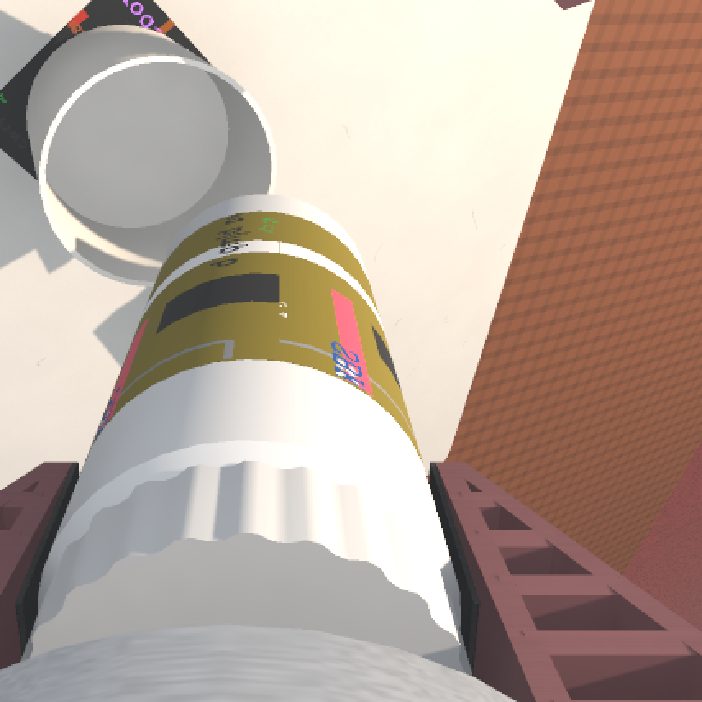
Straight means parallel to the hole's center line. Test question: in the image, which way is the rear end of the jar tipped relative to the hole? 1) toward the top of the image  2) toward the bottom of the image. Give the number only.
1
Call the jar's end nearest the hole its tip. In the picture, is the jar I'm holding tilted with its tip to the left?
No
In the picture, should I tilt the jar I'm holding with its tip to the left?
Yes
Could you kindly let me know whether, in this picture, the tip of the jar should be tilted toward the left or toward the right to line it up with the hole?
The tip should be tilted toward the left.
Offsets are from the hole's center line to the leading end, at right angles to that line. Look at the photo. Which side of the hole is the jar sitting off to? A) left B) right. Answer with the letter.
B
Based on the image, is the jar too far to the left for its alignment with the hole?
No
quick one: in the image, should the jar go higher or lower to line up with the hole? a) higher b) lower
a
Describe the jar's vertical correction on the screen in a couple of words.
Move it up
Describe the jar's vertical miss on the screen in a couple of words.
Too far down
